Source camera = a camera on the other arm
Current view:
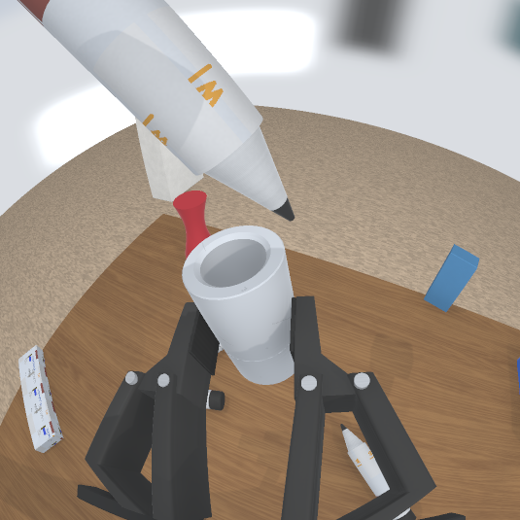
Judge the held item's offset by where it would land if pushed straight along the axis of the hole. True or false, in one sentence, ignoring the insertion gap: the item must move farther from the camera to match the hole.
True, it must move farther from the camera.
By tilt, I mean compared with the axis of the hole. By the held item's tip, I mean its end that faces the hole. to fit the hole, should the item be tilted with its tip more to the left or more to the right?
left
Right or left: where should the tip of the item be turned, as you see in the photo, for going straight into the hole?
left
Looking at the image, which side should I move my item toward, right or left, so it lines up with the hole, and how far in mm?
Left, 19.5 mm
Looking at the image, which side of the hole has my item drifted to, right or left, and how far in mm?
Right, 19.5 mm
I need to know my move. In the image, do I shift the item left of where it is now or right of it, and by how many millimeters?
Left of it, 19.5 mm
